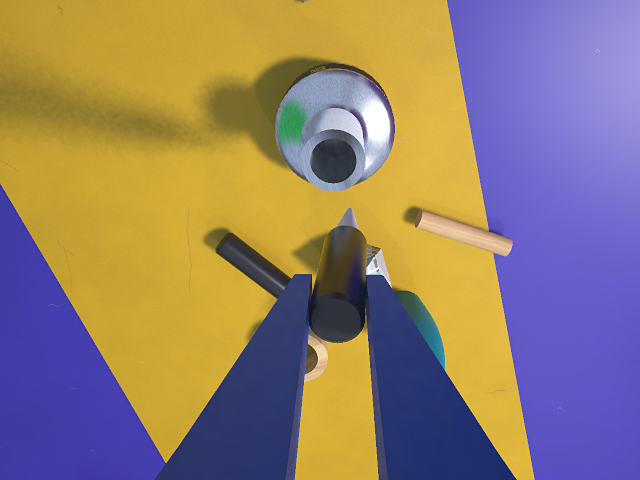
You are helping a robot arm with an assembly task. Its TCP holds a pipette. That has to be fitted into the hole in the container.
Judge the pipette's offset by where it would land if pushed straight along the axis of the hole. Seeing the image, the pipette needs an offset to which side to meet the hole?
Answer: The left

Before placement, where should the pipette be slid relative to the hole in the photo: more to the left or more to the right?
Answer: It should be slid more to the left.

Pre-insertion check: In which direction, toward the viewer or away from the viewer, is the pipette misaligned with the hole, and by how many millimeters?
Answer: Away from the viewer, 15.4 mm

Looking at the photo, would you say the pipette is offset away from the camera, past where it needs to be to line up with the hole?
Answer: Yes

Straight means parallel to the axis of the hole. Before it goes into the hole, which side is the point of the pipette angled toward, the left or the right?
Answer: It's angled toward the right.

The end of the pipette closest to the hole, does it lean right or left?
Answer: It leans right.

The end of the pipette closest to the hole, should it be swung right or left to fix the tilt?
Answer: It should be swung left.

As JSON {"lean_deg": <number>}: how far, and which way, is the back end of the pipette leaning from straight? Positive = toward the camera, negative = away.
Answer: {"lean_deg": 5}
